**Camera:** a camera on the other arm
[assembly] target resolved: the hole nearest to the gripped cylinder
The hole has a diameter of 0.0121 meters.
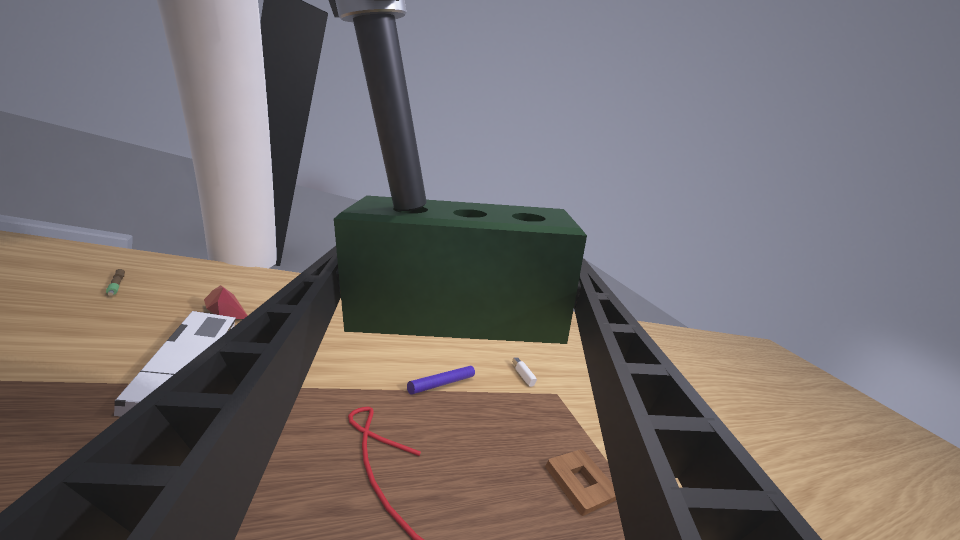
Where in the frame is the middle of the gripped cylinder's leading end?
[410, 206]
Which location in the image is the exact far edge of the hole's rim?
[410, 205]
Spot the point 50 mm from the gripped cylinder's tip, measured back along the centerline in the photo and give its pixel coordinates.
[377, 37]
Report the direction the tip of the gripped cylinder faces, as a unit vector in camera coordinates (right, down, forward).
[0.09, 0.88, 0.48]
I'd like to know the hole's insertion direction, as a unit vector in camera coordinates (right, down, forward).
[-0.07, 0.92, 0.39]
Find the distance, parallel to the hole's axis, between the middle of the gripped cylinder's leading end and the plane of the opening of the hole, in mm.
1.0 mm
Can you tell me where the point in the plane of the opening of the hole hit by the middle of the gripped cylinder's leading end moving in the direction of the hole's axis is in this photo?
[410, 209]
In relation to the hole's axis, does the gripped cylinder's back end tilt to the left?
Yes
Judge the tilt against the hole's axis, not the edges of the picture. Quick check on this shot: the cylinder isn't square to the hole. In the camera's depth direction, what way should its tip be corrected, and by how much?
Toward the camera, 4°
